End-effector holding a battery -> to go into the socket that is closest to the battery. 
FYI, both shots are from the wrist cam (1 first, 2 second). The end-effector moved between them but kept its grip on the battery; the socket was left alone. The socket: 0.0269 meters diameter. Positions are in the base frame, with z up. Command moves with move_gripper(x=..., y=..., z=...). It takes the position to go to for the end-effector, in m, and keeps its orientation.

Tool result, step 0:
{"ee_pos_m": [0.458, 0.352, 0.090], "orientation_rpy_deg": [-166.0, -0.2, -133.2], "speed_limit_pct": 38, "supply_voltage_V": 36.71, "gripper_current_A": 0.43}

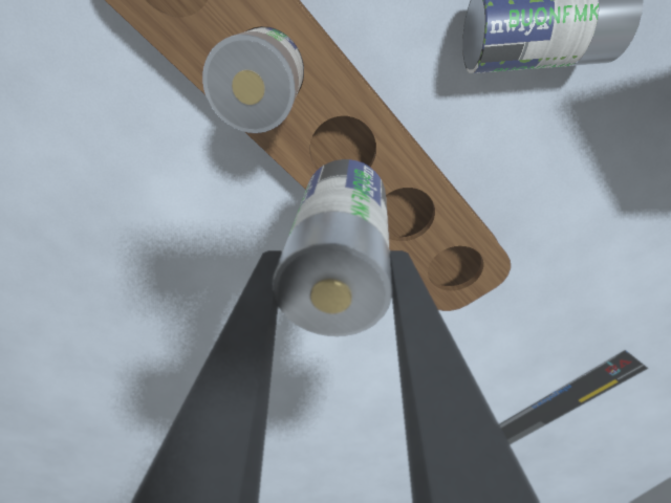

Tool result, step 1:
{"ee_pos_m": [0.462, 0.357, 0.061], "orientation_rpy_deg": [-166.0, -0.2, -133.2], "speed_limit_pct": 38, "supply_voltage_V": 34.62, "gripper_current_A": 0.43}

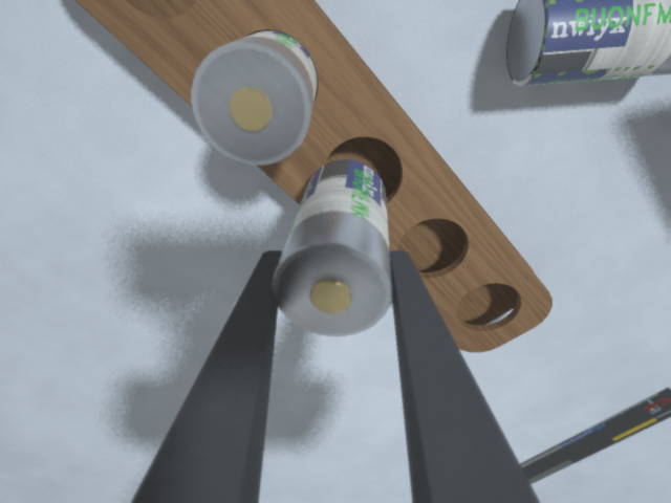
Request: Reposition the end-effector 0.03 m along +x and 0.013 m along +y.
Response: move_gripper(x=0.492, y=0.370, z=0.061)
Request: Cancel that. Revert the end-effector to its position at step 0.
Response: move_gripper(x=0.458, y=0.352, z=0.090)
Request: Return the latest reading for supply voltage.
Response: 34.62 V
